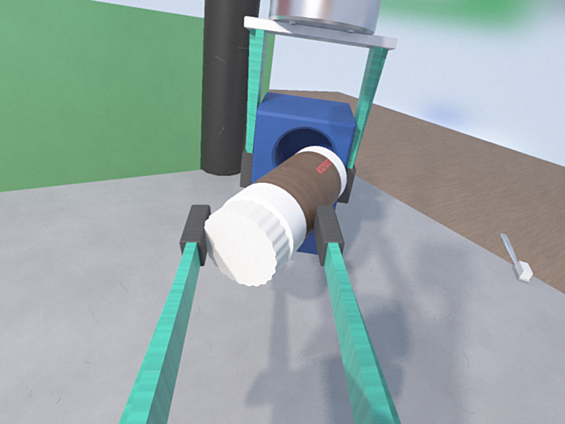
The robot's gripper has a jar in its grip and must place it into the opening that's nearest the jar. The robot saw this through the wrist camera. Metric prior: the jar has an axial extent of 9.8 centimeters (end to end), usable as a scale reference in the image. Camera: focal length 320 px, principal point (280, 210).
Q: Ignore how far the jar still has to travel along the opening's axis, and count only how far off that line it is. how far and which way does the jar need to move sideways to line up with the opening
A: 9.9 mm left

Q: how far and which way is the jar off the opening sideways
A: 9.9 mm right

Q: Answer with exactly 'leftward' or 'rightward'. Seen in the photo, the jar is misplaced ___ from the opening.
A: rightward

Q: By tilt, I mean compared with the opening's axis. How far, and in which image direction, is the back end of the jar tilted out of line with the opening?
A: 21.4° to the left

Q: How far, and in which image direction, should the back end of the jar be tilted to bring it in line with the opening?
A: 21.4° to the right

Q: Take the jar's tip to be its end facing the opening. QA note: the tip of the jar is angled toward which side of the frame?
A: Right

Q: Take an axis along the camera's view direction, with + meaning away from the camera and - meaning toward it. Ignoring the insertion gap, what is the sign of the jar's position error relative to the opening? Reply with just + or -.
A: +

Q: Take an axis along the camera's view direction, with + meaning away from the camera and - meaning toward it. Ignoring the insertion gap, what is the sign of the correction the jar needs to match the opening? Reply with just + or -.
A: -

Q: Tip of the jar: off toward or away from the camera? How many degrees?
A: Away, 4.6°

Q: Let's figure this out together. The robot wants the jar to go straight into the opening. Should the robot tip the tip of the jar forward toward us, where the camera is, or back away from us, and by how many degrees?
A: Forward toward us, 4.6 degrees.

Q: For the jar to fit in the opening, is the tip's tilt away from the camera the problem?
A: Yes
